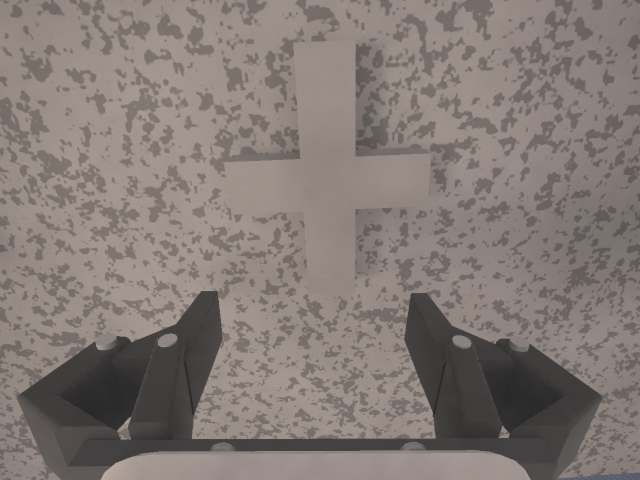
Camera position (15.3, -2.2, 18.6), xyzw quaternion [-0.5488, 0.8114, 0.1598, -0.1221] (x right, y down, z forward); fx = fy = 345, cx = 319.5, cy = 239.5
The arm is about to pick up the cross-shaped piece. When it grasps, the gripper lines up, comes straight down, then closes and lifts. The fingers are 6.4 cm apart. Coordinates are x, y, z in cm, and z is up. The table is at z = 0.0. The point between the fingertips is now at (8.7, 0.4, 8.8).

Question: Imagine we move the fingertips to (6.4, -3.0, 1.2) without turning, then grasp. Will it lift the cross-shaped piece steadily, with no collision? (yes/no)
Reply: no
